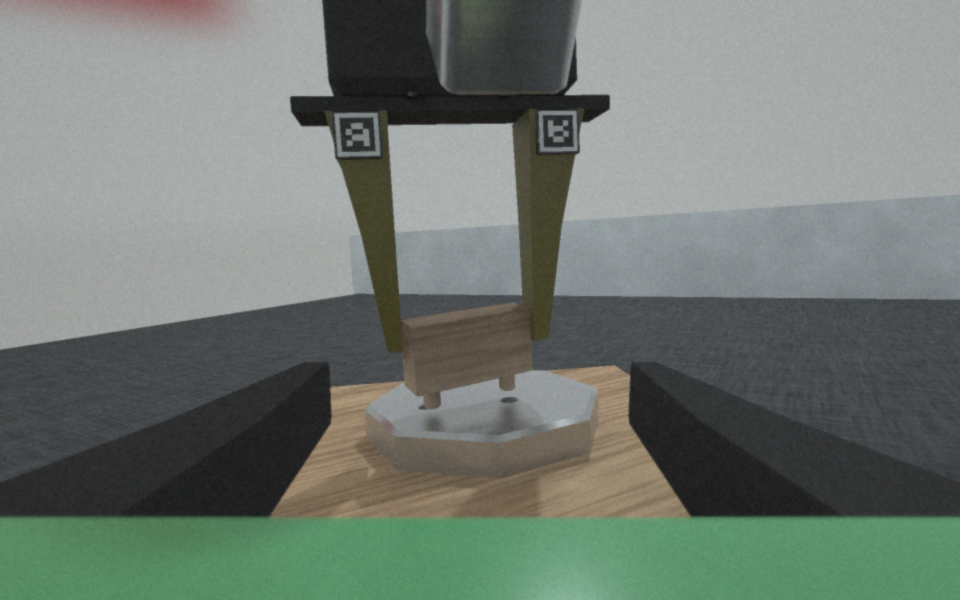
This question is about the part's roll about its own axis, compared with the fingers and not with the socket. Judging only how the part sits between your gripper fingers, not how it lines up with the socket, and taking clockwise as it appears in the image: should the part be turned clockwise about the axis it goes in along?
Yes

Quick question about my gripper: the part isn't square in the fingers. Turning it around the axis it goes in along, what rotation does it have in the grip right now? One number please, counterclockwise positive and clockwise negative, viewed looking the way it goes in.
16.5°

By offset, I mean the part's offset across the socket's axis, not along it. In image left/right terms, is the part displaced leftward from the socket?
No

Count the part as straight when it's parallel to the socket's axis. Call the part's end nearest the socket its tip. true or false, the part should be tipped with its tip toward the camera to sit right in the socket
true

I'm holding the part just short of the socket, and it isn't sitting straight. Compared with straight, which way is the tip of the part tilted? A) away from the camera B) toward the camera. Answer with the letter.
A

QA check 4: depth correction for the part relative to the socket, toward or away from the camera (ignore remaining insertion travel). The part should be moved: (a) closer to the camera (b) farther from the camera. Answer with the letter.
b

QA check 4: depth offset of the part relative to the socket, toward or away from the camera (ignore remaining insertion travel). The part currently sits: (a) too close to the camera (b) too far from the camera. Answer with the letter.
a

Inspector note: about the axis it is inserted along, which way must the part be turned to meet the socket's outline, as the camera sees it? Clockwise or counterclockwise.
clockwise

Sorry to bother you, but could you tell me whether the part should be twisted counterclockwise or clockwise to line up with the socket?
Clockwise

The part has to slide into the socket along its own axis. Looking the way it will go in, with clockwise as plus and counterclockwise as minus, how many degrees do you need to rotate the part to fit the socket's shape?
+20.9°
